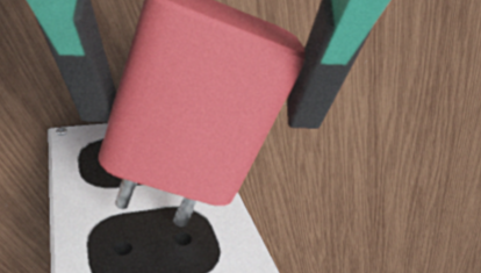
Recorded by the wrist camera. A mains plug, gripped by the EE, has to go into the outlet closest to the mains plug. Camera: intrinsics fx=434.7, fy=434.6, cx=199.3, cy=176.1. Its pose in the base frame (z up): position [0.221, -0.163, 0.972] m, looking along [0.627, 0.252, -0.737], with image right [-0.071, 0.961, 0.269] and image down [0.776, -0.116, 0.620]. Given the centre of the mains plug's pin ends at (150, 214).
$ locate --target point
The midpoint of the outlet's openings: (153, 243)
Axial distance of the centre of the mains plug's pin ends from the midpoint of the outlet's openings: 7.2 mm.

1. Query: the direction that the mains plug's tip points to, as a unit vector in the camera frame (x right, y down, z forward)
[-0.35, 0.79, 0.51]
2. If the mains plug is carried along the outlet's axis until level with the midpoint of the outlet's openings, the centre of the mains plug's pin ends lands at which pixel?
(150, 230)
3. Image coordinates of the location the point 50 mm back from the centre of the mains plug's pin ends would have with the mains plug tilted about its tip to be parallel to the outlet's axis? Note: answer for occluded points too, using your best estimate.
(150, 63)
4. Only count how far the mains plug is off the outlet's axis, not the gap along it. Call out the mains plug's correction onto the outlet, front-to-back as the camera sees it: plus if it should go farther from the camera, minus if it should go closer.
-5.6 mm
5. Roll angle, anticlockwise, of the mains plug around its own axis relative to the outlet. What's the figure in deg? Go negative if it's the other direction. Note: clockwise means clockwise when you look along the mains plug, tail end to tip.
-17
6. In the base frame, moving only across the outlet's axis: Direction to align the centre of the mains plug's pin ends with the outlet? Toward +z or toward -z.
+z
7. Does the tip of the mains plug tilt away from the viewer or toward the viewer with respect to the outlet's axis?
toward
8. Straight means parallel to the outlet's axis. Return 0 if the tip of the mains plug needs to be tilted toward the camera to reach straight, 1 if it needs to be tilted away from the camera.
1
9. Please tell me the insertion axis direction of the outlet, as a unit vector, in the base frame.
[1.00, 0.00, 0.00]
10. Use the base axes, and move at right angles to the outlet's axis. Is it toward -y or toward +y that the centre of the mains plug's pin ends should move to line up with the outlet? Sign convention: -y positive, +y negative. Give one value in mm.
0.1
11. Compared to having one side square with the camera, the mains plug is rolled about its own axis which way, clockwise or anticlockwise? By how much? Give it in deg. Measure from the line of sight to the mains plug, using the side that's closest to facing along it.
anticlockwise, 8 degrees
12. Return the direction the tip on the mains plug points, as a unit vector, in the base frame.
[0.95, -0.30, 0.02]
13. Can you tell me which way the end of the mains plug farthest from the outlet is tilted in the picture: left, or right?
Right
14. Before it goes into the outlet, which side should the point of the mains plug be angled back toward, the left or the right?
It should be angled back toward the right.
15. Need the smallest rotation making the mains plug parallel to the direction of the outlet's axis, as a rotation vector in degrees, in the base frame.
[0, 1, 18]
